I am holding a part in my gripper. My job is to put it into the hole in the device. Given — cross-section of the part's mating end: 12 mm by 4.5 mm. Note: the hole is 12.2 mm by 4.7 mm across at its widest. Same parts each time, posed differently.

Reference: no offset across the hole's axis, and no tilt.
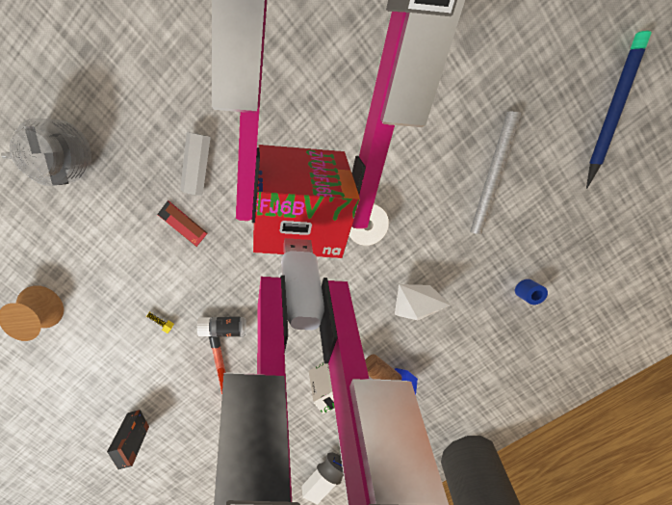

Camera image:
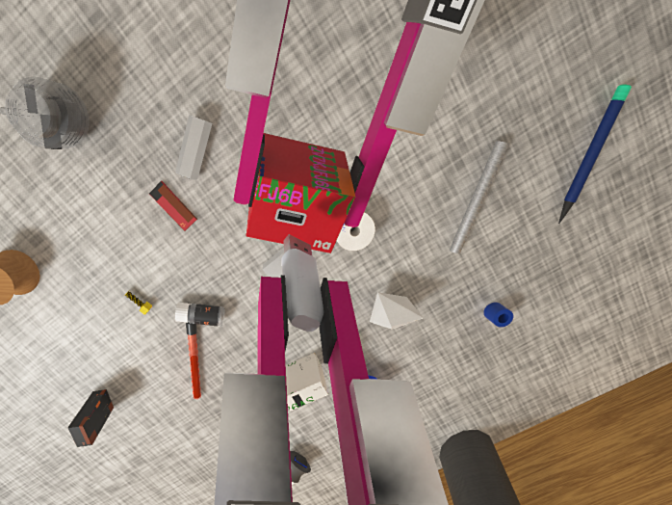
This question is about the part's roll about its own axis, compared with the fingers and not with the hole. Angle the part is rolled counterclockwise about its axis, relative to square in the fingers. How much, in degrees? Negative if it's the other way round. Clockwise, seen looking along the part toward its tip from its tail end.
-25
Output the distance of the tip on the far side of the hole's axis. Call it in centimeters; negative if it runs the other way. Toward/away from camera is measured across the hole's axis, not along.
+0.10
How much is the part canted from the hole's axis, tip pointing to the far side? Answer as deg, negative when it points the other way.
-1
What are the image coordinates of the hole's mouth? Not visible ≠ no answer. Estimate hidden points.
(290, 217)
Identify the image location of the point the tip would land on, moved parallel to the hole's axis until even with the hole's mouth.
(296, 218)
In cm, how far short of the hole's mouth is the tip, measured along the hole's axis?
1.90 cm

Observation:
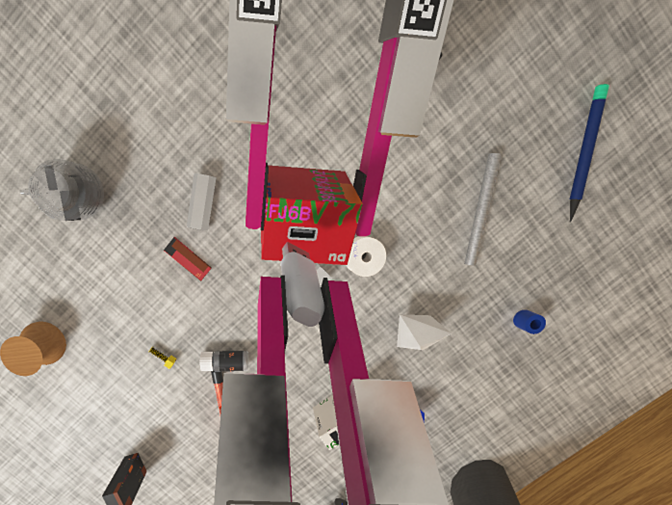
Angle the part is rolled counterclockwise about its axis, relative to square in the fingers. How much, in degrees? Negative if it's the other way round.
-26
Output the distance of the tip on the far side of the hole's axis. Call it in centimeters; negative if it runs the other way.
-0.14
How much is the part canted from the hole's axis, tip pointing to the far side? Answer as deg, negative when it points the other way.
0
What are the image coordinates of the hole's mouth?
(302, 233)
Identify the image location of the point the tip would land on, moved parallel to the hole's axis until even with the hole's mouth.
(292, 233)
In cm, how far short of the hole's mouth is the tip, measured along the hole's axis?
1.77 cm

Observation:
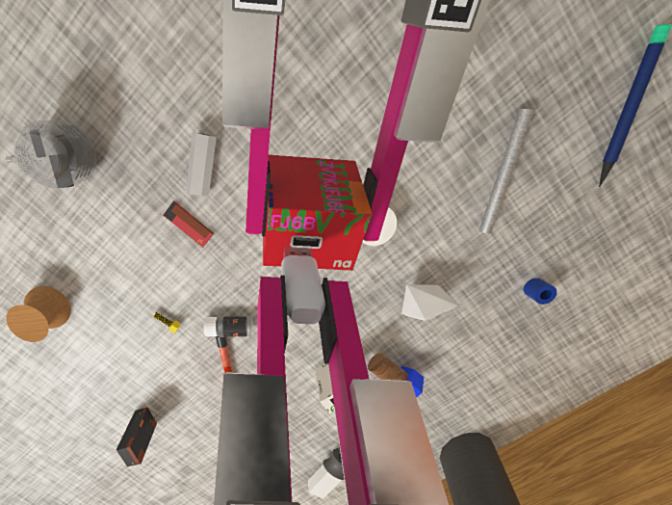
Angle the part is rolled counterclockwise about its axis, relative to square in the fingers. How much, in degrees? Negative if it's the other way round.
+2
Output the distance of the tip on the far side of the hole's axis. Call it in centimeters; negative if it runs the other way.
+0.04
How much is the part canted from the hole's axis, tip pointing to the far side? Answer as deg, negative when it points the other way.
+11
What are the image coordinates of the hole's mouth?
(306, 242)
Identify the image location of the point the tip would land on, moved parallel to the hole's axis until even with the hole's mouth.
(296, 244)
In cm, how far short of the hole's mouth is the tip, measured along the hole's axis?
0.54 cm

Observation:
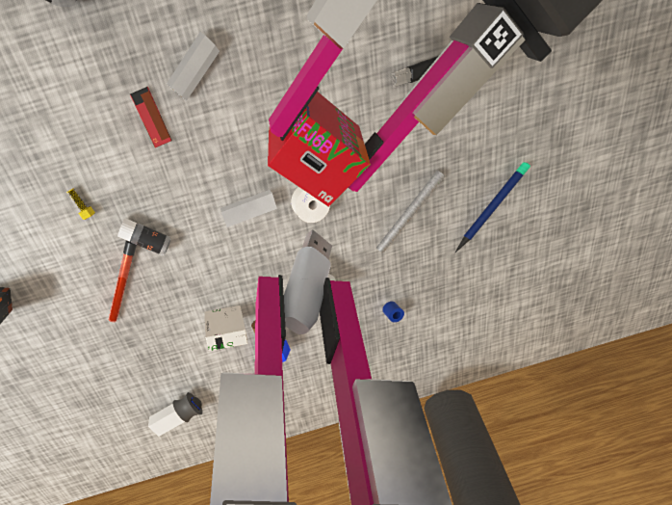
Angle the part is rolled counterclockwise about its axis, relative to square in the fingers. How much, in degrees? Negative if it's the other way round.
-31
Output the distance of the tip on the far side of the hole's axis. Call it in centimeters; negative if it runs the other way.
+0.10
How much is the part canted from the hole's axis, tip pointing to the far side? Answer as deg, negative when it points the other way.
0
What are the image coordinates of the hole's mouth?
(313, 162)
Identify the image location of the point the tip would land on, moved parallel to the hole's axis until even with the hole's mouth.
(311, 164)
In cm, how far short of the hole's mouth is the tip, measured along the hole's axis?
6.37 cm

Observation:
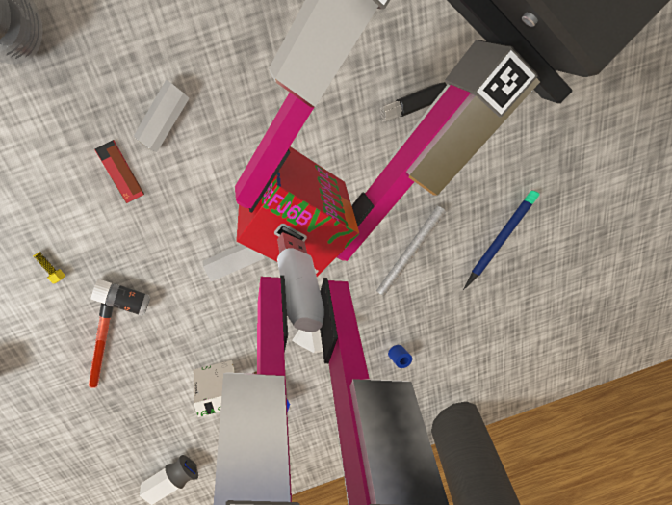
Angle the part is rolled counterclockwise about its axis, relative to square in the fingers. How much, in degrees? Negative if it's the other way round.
-25
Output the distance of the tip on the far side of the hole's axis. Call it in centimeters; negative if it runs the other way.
0.00
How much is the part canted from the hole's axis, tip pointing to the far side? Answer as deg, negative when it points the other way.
-3
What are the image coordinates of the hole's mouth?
(290, 235)
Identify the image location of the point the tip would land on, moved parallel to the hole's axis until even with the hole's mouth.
(290, 235)
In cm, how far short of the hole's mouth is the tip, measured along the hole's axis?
0.39 cm
